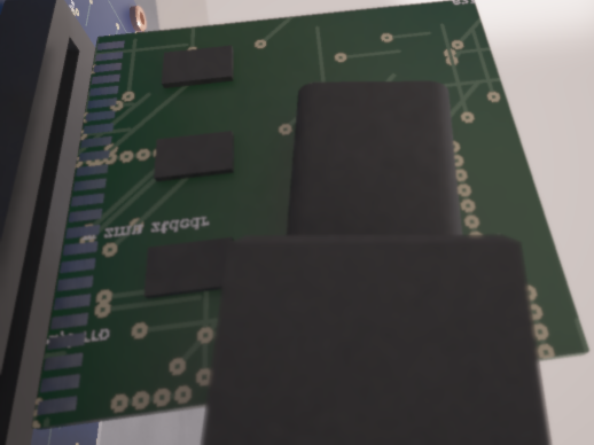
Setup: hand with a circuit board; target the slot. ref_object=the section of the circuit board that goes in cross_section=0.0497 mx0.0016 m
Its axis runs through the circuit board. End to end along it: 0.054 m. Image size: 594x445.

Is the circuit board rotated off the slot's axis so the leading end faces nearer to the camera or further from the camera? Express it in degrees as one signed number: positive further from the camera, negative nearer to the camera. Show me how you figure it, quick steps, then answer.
Leading end at (73, 196)
50 mm back along its center line: (490, 147)
If it were straight, that would be at (490, 147)
The difference has a component of 0.0 px further from the camera
At about 2.36 px/mm, that's 0.0 / 2.36 = 0.0 mm
Its tail end leans asin(0.0 / 50) = 0° that way
Final answer: 0

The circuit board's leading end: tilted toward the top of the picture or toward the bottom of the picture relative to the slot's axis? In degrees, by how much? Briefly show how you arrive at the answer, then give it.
Leading end at (73, 196)
50 mm back along its center line: (490, 147)
If it were straight, that would be at (490, 147)
The difference has a component of 0.1 px toward the bottom of the picture
At about 8.21 px/mm, that's 0.1 / 8.21 = 0.0 mm
Its tail end leans asin(0.0 / 50) = 0° that way
Final answer: 0°

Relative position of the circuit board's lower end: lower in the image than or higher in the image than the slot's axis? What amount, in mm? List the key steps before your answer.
Leading end at (73, 196), slot at (43, 205)
Gap along the axis ≈ 3.4 mm
Pushed straight in, it lands at (43, 200)
Its miss has a component of 4.9 px toward the top of the picture
Scale that way ≈ 8.54 px/mm
Offset = 4.9 / 8.54 = 0.6 mm
Final answer: Higher, 0.6 mm

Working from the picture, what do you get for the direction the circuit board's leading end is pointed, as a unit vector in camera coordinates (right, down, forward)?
[-0.99, 0.12, -0.05]

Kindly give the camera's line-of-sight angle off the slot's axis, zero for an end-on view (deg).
61°
